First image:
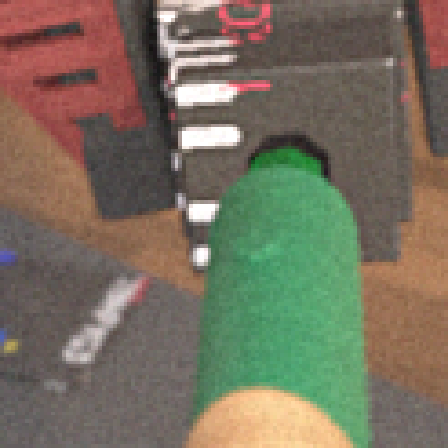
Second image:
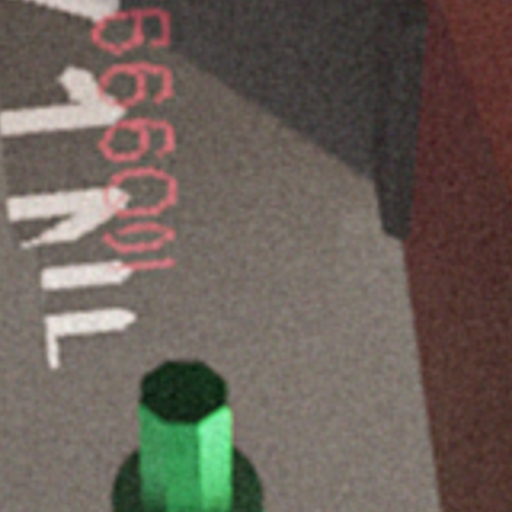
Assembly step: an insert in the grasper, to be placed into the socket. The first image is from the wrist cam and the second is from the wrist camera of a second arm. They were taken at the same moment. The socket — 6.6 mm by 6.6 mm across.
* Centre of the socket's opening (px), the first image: (288, 173)
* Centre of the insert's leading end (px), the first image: (284, 184)
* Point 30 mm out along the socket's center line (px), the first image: (286, 356)
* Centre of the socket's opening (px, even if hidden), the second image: (174, 258)
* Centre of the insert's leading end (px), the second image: (183, 391)
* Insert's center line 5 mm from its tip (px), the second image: (185, 446)
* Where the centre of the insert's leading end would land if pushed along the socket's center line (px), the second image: (179, 288)
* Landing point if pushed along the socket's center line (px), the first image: (285, 140)

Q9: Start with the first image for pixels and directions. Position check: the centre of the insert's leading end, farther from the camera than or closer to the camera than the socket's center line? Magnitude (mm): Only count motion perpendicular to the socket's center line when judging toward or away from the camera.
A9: Closer, 2.8 mm

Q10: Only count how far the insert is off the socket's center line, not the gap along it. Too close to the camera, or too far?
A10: Too close.
